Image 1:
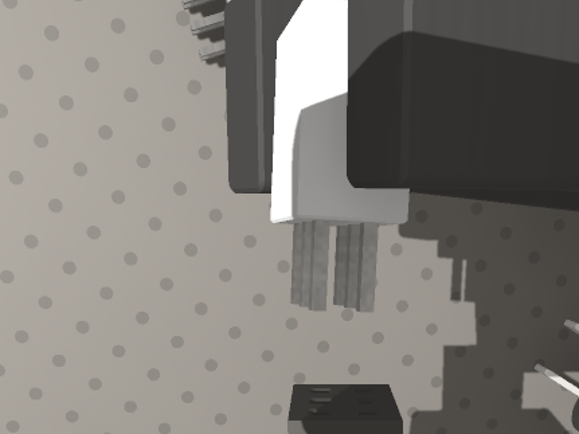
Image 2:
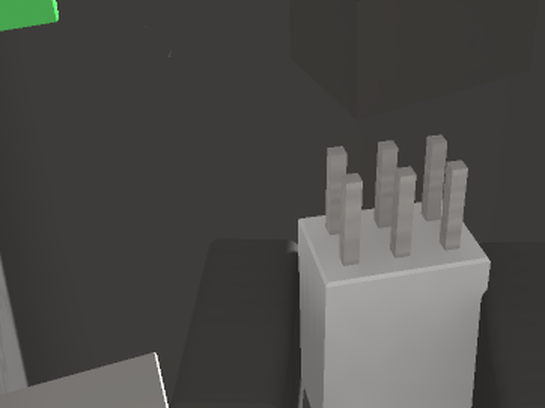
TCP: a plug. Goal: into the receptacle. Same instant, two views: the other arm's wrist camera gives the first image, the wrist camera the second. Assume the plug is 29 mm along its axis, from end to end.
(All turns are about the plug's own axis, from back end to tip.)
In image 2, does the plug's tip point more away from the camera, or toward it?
toward

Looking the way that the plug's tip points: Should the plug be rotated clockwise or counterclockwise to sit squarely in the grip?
counterclockwise

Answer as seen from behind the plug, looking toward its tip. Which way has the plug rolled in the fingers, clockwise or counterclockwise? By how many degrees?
17° clockwise
